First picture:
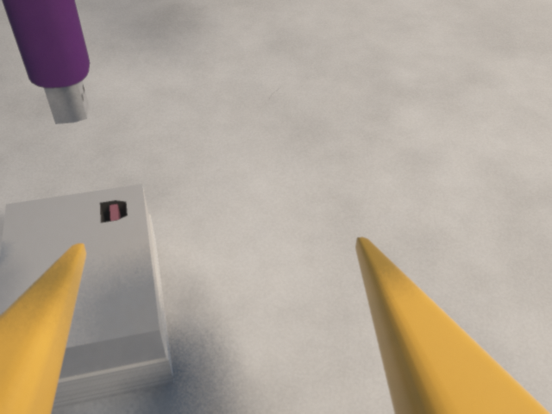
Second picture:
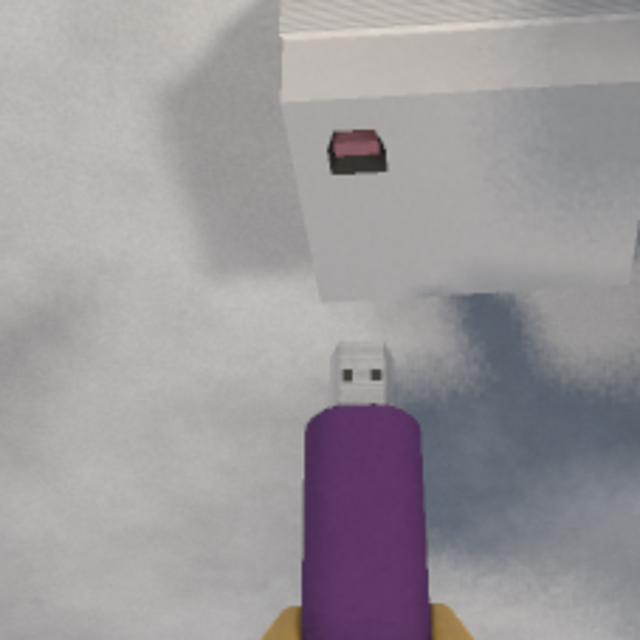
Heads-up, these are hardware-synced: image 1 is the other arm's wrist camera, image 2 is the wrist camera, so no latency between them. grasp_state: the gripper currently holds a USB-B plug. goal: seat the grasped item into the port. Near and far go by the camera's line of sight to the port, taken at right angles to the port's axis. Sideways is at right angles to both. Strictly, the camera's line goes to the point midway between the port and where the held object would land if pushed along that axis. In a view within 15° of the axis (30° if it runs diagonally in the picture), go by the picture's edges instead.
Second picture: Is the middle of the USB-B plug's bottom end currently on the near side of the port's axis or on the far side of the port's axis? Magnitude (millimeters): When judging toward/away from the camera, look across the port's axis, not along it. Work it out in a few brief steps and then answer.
The second picture: tip at (361, 359), port at (356, 152)
The first picture: tip at (72, 113), port at (113, 210)
Let g be the gap along the axis, d the offset away from the second picture's camera, and s the offset to the right in the second picture
s ≈ 0.2 mm
In the second picture it looks 25.0 mm out along the axis: 0.64 g + 0.77 d = 25.0
In the first picture it looks -3.3 mm across the axis (right is positive): -0.97 d - 0.23 s = -3.3
Solving: g = 35.0 mm, d = 3.4 mm
Answer: 3.4 mm to the far side
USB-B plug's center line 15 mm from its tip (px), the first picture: (57, 59)
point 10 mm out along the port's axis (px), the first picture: (106, 185)
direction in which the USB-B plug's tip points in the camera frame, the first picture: [-0.02, 0.69, 0.72]
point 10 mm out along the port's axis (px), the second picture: (357, 201)
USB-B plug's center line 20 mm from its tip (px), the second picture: (364, 488)
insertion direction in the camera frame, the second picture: [-0.06, -0.87, 0.50]
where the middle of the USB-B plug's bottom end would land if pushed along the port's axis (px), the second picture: (358, 171)
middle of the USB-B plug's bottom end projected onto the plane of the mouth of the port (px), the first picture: (101, 212)

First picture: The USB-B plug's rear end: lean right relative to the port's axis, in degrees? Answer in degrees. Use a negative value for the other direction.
0
